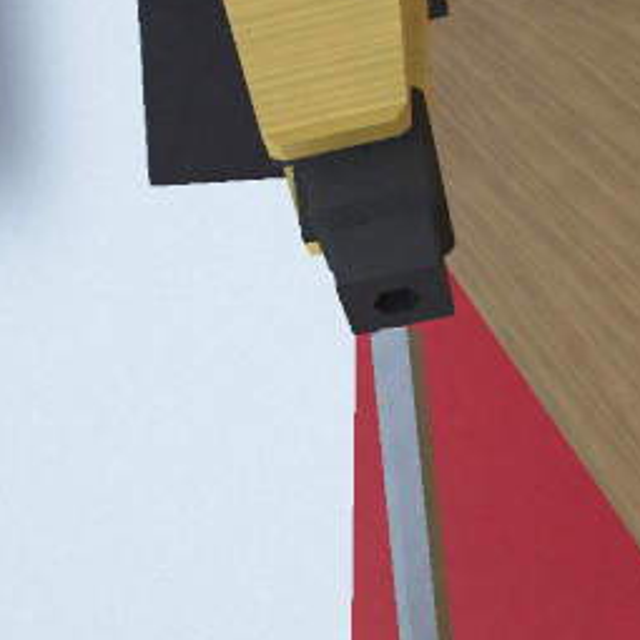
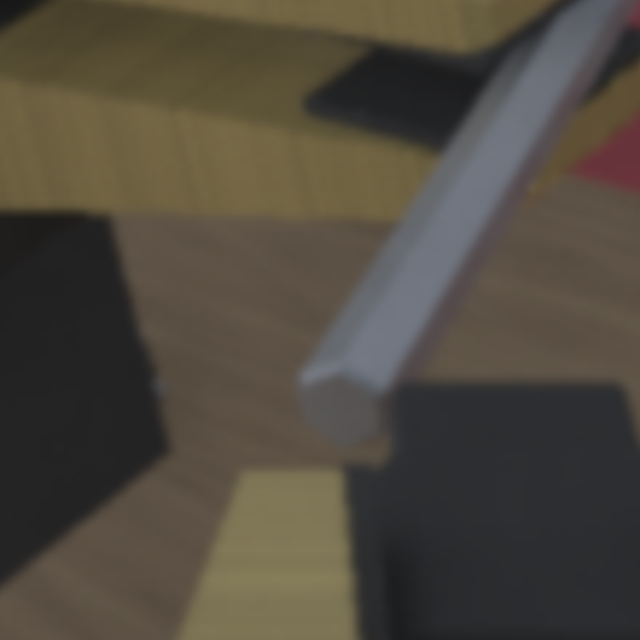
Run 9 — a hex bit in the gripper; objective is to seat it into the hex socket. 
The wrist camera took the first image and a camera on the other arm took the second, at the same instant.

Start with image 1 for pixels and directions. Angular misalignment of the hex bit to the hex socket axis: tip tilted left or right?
Right
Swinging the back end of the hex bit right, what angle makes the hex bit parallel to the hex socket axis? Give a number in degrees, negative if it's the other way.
4
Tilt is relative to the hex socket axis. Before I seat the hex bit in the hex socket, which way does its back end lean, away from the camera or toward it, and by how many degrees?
Away from the camera, by 22 degrees.
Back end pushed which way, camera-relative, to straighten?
Toward the camera.
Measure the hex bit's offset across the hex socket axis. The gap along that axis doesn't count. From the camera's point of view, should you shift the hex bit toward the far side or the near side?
The far side
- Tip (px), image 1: [395, 330]
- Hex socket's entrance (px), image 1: [397, 301]
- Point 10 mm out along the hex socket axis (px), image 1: [411, 386]
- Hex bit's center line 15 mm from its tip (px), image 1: [411, 488]
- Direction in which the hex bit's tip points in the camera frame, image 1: [-0.08, -0.98, 0.16]
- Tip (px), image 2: [340, 409]
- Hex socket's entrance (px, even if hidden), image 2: [507, 494]
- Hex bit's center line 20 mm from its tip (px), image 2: [467, 203]
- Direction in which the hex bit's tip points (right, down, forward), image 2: [-0.36, 0.32, -0.88]
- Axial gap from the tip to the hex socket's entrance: 7.4 mm
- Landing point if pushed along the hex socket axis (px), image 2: [346, 491]
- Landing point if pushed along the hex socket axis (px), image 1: [384, 265]
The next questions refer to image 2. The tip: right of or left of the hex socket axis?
Left
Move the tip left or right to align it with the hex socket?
Right
